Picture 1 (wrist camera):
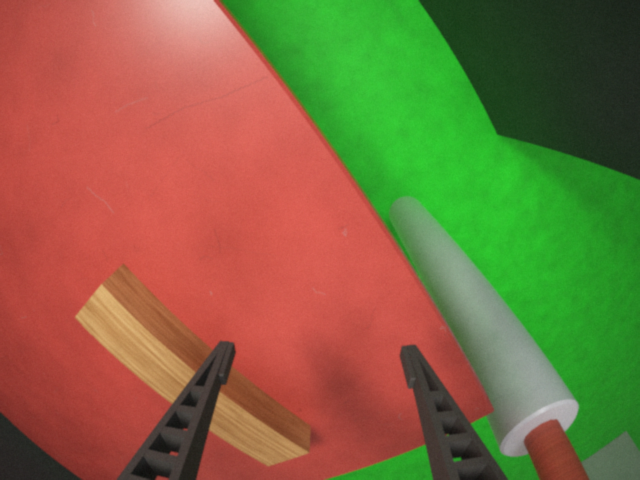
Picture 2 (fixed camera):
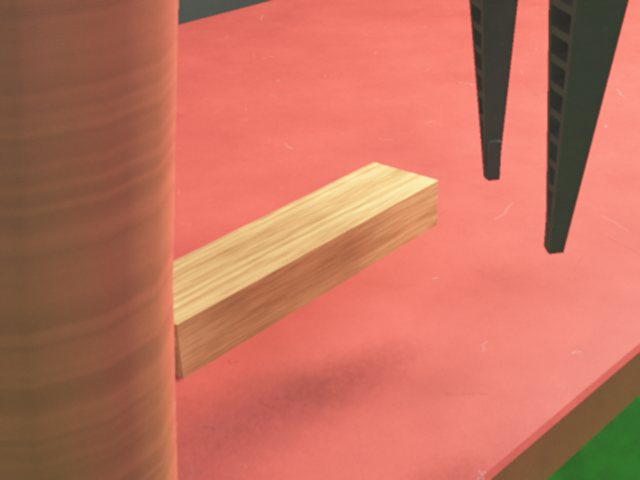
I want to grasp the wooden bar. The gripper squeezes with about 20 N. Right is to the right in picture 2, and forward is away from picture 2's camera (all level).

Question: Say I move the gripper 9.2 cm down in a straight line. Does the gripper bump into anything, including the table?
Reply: Yes.
